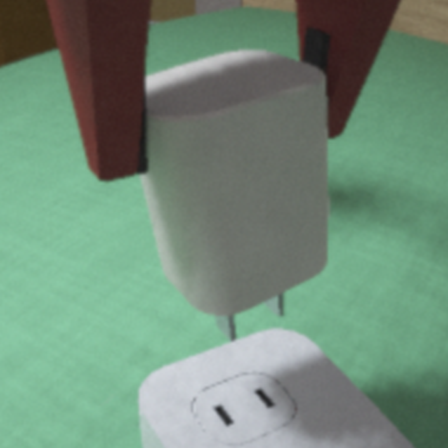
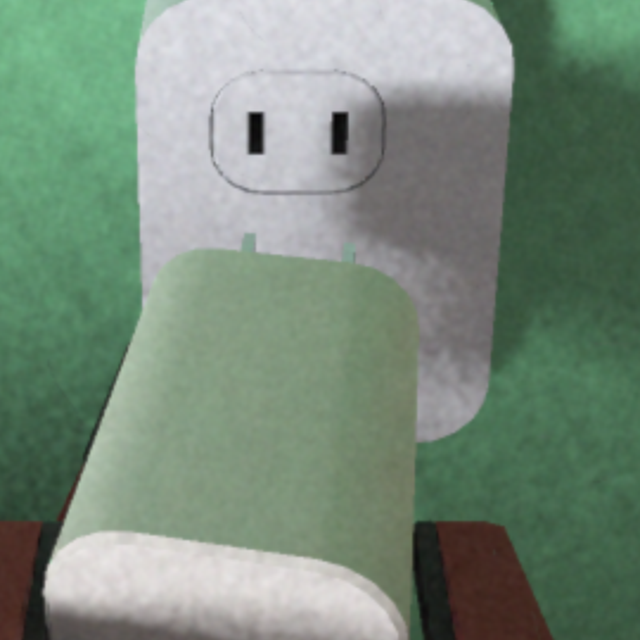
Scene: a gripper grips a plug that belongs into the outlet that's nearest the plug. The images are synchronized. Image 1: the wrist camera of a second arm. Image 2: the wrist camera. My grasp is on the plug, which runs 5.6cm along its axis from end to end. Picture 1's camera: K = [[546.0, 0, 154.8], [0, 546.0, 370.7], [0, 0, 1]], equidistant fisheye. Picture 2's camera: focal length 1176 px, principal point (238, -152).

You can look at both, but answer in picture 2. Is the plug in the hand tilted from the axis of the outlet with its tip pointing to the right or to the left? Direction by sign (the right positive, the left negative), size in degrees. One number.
9
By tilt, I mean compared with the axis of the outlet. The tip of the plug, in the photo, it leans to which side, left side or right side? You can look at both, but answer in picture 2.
right
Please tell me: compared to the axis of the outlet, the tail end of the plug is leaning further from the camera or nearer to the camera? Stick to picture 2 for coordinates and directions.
nearer
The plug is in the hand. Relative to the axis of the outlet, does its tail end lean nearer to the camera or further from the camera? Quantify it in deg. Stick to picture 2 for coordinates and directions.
nearer, 2°
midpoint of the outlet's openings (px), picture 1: (244, 406)
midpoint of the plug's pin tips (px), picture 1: (250, 321)
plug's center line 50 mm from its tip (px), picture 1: (225, 110)
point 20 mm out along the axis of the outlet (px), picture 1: (251, 350)
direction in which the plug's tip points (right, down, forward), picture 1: [0.19, 0.65, 0.74]
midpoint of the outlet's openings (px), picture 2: (297, 133)
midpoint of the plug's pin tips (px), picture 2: (300, 257)
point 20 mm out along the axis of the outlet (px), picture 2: (304, 212)
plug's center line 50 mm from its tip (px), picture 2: (233, 607)
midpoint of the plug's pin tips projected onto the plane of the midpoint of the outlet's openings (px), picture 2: (290, 134)
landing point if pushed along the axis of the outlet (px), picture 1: (241, 408)
